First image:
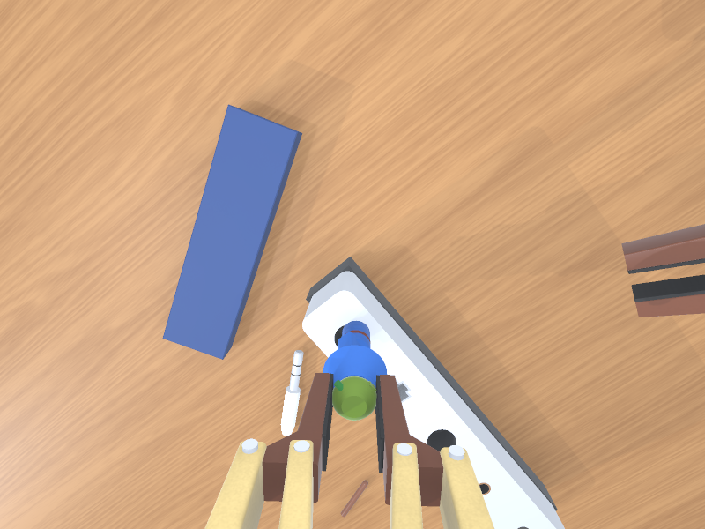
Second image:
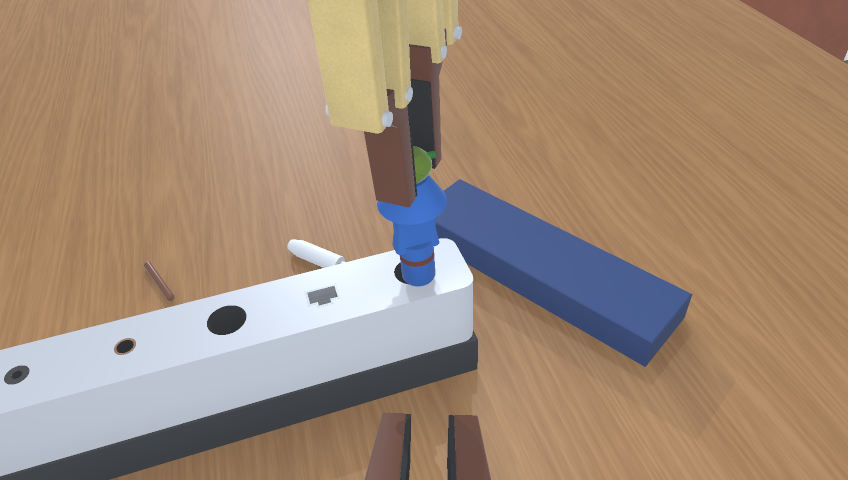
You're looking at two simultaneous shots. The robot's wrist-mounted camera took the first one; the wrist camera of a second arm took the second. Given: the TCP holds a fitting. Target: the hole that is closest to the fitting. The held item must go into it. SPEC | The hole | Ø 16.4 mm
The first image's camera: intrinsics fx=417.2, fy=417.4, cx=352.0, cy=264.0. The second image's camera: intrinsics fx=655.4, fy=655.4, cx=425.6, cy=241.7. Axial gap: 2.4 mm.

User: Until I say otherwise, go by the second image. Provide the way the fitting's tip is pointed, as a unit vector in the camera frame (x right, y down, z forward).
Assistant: [0.06, 0.73, 0.68]
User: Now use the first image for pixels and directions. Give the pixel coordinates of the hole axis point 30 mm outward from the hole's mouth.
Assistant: x=347, y=367
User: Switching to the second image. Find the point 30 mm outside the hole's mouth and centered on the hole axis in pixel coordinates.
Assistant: x=408, y=219
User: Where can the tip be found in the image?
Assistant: x=418, y=274
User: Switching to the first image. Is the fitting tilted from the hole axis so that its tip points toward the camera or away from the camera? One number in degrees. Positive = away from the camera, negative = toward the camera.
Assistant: -1
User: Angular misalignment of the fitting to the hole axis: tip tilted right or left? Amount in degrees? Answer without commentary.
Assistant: Left, 1°
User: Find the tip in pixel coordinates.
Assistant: x=356, y=333
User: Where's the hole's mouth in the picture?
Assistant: x=349, y=338
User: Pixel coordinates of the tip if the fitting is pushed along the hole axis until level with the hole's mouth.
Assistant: x=356, y=331
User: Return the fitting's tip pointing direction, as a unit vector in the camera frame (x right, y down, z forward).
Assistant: [0.02, -0.27, 0.96]
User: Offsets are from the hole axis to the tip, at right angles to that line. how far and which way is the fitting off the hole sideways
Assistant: 3.1 mm right
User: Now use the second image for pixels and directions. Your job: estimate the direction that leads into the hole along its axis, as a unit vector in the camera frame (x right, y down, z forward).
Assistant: [0.04, 0.74, 0.67]
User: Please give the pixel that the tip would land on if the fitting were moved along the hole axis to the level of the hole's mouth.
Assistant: x=419, y=278
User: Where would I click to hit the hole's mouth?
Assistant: x=412, y=271
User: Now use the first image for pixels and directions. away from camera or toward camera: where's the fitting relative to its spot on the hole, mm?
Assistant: toward camera, 4.7 mm
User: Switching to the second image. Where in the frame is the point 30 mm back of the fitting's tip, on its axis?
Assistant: x=413, y=222
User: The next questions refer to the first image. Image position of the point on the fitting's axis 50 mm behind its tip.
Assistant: x=354, y=386
